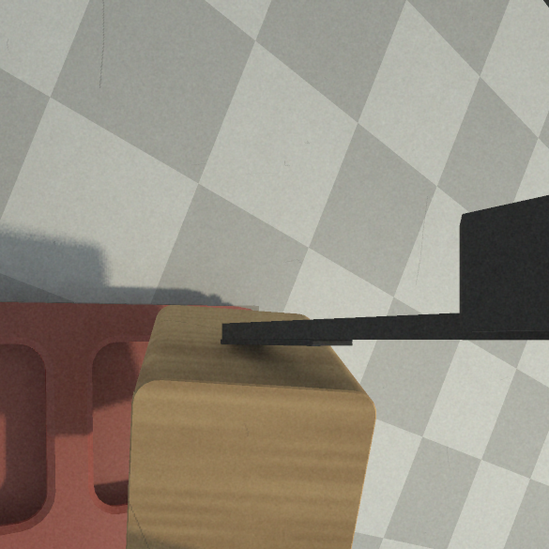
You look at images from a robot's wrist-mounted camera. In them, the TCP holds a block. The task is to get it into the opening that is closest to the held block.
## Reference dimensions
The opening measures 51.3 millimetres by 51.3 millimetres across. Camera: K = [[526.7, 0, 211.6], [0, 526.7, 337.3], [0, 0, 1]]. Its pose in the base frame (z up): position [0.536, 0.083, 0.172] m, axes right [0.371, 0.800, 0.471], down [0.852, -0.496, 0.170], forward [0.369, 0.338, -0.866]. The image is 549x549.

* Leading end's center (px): (229, 383)
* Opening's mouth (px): (171, 419)
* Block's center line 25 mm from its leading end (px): (235, 421)
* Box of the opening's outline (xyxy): [92, 339, 239, 511]
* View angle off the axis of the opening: 25.5 degrees
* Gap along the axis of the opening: 23 mm
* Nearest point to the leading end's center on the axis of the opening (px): (204, 431)
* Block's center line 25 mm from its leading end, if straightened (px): (279, 391)
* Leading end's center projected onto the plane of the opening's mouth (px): (194, 378)

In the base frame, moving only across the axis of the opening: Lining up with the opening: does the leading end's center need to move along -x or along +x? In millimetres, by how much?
7 mm +x

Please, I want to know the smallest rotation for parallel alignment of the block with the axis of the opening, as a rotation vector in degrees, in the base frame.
[-31, -2, -4]

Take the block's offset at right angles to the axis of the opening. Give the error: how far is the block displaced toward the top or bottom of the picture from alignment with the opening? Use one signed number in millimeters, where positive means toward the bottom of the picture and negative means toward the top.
-15 mm

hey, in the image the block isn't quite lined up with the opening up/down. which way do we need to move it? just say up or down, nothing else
down

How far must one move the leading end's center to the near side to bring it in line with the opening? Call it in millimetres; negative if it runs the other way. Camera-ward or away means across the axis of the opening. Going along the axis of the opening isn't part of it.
5

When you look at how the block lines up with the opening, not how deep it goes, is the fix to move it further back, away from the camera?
No

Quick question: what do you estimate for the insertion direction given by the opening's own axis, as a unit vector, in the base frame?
[0.15, -0.08, -0.99]

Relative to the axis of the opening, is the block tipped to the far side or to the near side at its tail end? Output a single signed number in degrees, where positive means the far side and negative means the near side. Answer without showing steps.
-21.8

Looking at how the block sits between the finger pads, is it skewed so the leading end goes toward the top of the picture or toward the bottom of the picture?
Up
